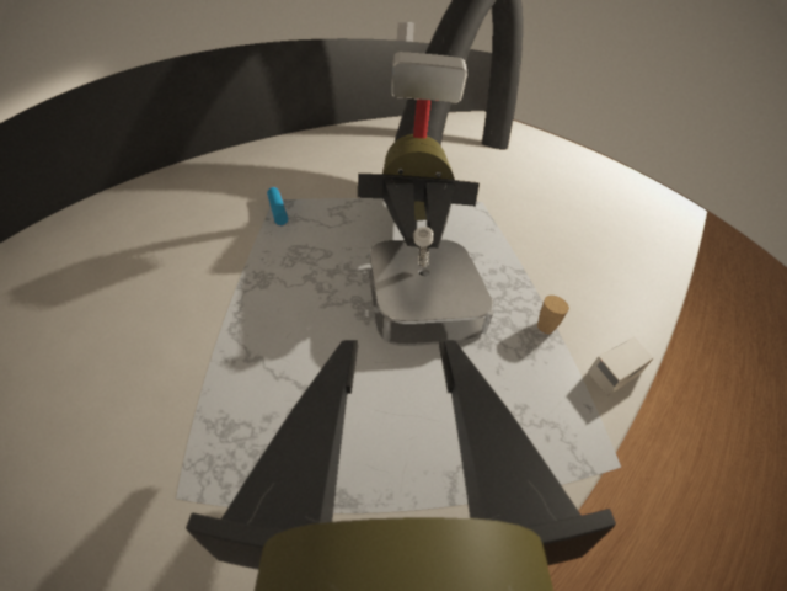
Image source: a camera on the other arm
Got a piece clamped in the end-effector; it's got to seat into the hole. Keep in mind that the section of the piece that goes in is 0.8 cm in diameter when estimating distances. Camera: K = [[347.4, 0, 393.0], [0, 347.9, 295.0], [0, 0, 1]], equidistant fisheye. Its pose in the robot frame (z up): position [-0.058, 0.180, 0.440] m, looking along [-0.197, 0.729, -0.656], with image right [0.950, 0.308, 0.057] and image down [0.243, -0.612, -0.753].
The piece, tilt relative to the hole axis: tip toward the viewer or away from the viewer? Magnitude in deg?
Away, 24°
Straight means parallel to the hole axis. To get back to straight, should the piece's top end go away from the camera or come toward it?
Away
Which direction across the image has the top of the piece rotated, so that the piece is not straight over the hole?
Left
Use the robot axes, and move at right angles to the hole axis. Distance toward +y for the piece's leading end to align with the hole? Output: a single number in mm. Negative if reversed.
-2.7
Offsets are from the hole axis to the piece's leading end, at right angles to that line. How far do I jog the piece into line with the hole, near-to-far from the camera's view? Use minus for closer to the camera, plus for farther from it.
-3.0 mm
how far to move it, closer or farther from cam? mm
closer, 3.0 mm
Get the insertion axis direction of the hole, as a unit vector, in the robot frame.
[0.00, 0.00, -1.00]
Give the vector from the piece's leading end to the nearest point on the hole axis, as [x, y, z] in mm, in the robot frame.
[2.0, -2.7, 0.0]
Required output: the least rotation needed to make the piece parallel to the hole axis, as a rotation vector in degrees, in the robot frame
[-24, 0, 0]
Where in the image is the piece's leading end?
[423, 263]
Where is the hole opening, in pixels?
[424, 272]
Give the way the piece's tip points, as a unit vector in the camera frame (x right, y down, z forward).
[0.08, 0.43, 0.90]
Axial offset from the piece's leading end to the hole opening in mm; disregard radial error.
6.3 mm
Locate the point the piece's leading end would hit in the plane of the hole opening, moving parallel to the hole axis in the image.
[422, 269]
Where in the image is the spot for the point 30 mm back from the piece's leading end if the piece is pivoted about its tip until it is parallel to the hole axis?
[428, 228]
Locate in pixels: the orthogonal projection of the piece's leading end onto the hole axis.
[425, 265]
